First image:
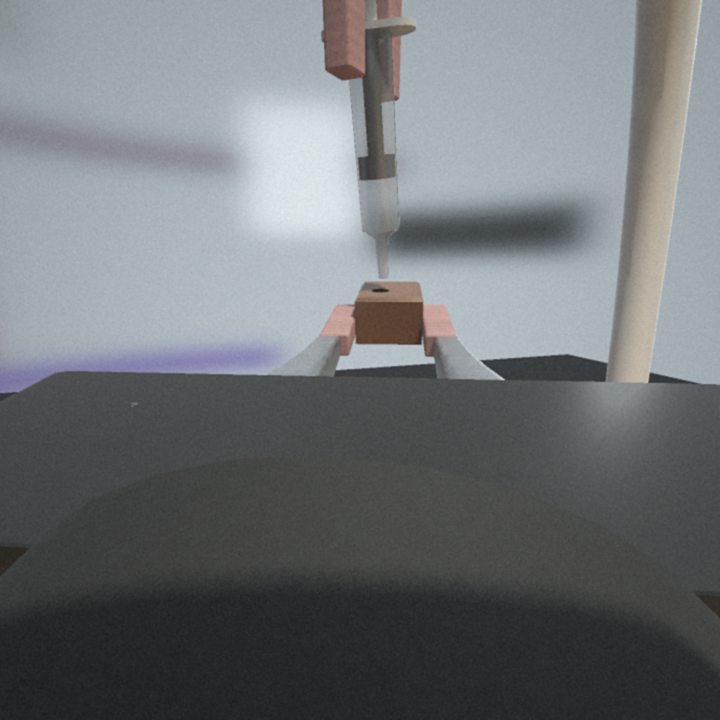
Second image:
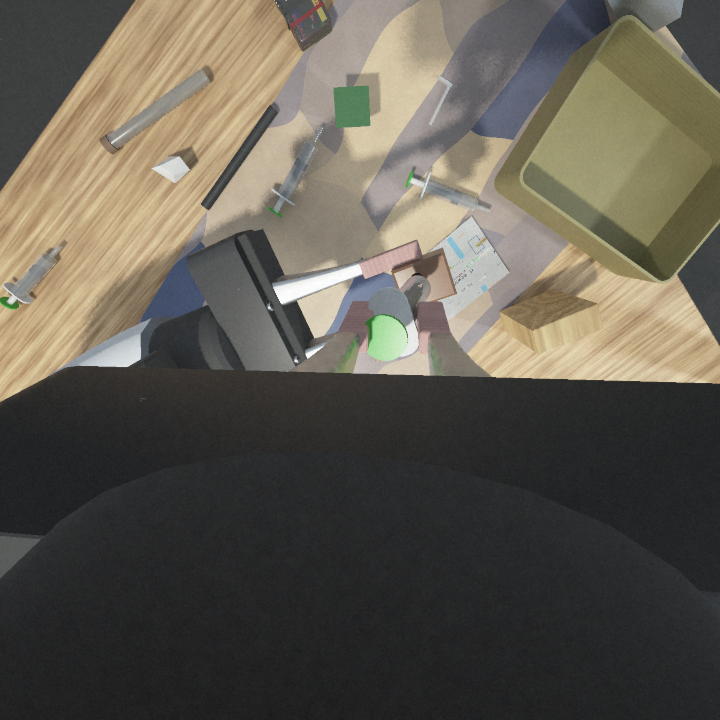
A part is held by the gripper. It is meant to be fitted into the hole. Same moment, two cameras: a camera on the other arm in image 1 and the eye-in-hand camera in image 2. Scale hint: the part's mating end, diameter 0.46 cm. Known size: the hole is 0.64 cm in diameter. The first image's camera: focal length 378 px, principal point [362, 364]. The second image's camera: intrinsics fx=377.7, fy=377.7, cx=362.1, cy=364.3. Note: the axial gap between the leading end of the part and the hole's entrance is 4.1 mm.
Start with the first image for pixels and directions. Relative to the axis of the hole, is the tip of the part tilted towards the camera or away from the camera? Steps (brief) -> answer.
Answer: If it were straight, the part would be seen about 79° from end-on
It's seen about 72° from end-on
Its back end leans 79 - 72 = 7° towards the camera, so its tip points away from the camera
So: away
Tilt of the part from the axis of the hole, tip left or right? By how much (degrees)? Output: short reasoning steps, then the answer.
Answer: Tip at [383, 277]
50 mm back along its center line: [373, 107]
If it were straight, that would be at [383, 109]
The difference has a component of 10.7 px left
At about 3.41 px/mm, that's 10.7 / 3.41 = 3.1 mm
Its back end leans asin(3.1 / 50) = 4° that way, so its tip points right
So: right, 4 degrees
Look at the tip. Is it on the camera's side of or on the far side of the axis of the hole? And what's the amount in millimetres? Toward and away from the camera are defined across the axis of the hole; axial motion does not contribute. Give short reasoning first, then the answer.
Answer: The first image: tip at [383, 277], hole at [380, 290]
The second image: tip at [422, 281], hole at [416, 279]
Let g be the gap along the axis, d the offset away from the first image's camera, and s the offset to the right in the first image
s ≈ 1.3 mm
In the first image it looks 4.6 mm out along the axis: 0.98 g + 0.22 d = 4.6
In the second image it looks 3.0 mm across the axis (right is positive): 0.9 d + 0.43 s = 3.0
Solving: g = 4.1 mm, d = 2.7 mm
So: far side, 2.7 mm
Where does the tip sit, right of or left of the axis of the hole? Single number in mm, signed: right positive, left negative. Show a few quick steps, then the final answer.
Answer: Tip at [383, 277], hole at [380, 290]
Gap along the axis ≈ 4.1 mm
Pushed straight in, it lands at [383, 288]
Its miss has a component of 3.6 px right
Scale that way ≈ 2.82 px/mm
Offset = 3.6 / 2.82 = 1.3 mm
So: +1.3
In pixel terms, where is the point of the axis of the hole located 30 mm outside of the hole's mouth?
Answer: [379, 197]
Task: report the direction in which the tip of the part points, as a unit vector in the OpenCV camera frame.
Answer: [0.09, 0.85, 0.51]
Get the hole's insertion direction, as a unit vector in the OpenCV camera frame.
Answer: [0.02, 0.91, 0.40]
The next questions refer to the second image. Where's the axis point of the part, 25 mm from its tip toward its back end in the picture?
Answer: [414, 293]
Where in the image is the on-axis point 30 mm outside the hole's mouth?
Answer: [415, 294]
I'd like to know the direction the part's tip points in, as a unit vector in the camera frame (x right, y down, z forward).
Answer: [0.29, -0.41, 0.87]
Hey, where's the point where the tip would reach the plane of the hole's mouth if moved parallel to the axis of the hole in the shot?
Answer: [422, 279]
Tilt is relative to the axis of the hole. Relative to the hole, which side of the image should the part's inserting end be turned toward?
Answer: Left
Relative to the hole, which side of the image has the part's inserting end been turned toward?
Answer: Right
